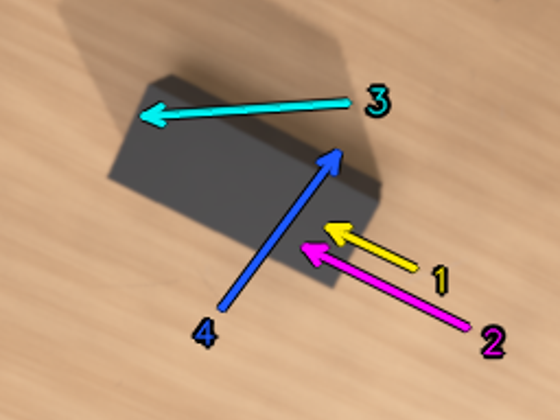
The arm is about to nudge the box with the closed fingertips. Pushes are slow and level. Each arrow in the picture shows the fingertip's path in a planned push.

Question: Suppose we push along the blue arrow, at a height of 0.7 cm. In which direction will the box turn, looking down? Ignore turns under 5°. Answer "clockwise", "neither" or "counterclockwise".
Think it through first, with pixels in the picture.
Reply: The push goes from (222, 308) to (337, 153).
In the picture, it goes mostly up.
The center of mass is at (251, 180). Projected to the push's height, it's at (254, 176).
The push's line passes right of the center of mass.
Pushing up, right of the center of mass, turns it counterclockwise.
Answer: counterclockwise
